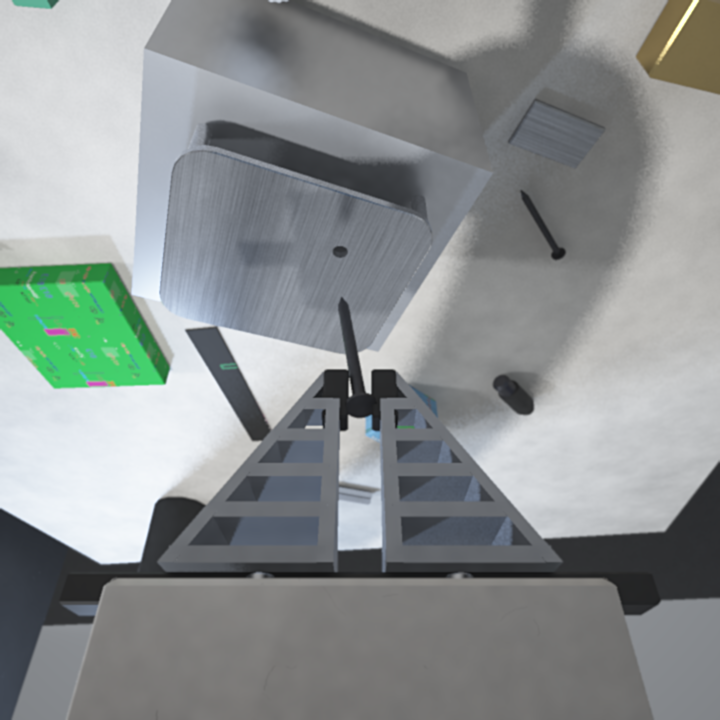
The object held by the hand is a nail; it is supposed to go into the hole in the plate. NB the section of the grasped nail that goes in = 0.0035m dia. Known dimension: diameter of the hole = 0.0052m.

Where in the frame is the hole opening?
x=340, y=251

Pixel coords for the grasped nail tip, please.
x=341, y=297

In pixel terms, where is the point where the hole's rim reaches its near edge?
x=340, y=245

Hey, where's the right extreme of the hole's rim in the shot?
x=347, y=252

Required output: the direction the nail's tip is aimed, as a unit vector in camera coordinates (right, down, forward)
[-0.12, -0.62, 0.77]

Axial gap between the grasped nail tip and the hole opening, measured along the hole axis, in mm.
18 mm

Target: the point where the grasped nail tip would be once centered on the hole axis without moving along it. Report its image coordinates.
x=338, y=290

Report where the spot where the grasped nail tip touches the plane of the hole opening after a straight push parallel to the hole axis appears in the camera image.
x=342, y=258

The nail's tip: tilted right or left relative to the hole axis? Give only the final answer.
left

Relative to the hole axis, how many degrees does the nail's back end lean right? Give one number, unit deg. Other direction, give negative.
+6

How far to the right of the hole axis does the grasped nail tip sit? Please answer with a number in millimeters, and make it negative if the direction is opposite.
+1

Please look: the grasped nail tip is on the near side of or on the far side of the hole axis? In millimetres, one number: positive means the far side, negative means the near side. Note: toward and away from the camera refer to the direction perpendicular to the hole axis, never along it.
+3

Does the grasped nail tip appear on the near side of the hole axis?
no

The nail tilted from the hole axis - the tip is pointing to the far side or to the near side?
far side

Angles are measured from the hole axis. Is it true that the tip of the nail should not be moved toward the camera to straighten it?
No
